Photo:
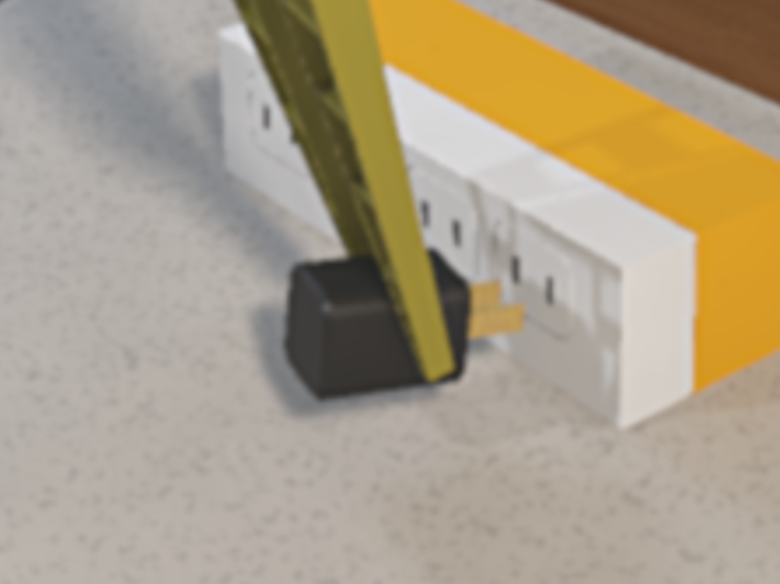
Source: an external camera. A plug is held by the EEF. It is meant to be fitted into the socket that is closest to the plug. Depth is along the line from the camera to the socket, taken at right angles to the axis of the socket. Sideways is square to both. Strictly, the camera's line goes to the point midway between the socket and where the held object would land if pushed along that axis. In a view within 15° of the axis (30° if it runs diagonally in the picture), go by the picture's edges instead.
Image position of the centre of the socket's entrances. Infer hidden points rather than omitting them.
(532, 279)

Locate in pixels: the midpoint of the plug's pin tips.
(512, 305)

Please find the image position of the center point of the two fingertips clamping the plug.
(412, 341)

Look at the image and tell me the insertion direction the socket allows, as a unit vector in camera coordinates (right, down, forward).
[0.74, -0.20, 0.65]

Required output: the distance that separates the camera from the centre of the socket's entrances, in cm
55.1 cm

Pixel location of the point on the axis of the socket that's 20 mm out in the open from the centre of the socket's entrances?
(465, 309)

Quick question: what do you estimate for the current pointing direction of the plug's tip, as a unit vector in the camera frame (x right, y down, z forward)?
[0.88, -0.01, 0.48]

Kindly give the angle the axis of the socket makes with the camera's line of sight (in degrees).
56.8°

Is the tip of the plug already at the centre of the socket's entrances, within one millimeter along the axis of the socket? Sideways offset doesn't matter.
No

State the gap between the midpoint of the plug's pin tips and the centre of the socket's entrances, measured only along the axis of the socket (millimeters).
10.4 mm

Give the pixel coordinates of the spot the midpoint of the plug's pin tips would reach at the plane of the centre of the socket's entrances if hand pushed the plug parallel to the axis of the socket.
(546, 289)

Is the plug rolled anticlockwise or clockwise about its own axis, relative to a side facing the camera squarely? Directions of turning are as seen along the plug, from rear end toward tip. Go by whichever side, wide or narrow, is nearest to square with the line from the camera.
Clockwise

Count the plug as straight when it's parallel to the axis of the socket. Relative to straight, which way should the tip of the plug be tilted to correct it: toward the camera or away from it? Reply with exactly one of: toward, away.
away

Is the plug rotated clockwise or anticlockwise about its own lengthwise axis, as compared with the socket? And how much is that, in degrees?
Anticlockwise, 2.5°

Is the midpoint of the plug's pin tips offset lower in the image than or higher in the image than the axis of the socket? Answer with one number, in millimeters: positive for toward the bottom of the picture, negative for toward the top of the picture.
3.4
